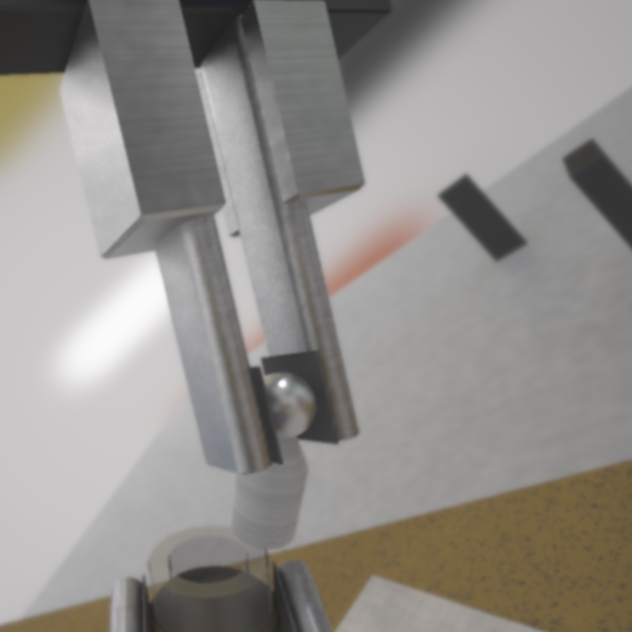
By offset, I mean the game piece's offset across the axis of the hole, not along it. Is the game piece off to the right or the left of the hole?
It's off to the right.

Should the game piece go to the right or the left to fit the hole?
It should go to the left.

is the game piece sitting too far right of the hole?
yes

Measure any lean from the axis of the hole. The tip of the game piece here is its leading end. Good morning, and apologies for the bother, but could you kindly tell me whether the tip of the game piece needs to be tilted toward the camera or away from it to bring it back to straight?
Toward

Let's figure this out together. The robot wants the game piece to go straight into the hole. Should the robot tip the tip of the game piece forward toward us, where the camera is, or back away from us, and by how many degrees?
Forward toward us, 12 degrees.

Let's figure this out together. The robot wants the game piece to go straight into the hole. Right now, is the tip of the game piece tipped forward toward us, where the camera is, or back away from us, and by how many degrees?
Back away from us, 12 degrees.

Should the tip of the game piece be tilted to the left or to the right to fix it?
The tip should be tilted to the right.

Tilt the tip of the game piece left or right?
Right

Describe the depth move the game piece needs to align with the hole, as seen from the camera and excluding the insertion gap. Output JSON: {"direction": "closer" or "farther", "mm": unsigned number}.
{"direction": "closer", "mm": 7.4}
